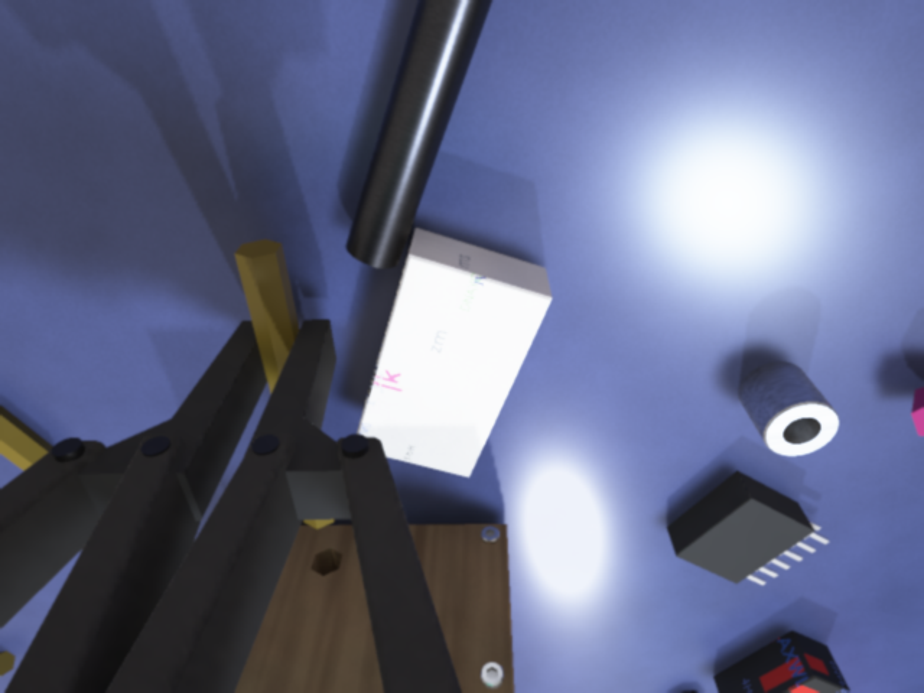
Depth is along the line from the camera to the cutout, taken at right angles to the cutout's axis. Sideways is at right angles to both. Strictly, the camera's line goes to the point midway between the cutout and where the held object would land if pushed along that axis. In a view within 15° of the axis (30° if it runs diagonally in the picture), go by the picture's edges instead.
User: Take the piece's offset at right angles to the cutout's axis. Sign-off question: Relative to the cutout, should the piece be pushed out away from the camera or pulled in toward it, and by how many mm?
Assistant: In toward the camera, 2 mm
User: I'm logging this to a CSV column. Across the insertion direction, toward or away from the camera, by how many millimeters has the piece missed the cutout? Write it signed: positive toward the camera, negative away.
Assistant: -2
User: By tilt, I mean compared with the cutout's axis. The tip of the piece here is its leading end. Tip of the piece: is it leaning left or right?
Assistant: Left.
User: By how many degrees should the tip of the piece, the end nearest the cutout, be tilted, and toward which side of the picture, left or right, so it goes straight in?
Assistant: 1.6° to the right
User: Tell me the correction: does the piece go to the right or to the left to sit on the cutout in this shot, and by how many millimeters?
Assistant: To the left, 2 millimeters
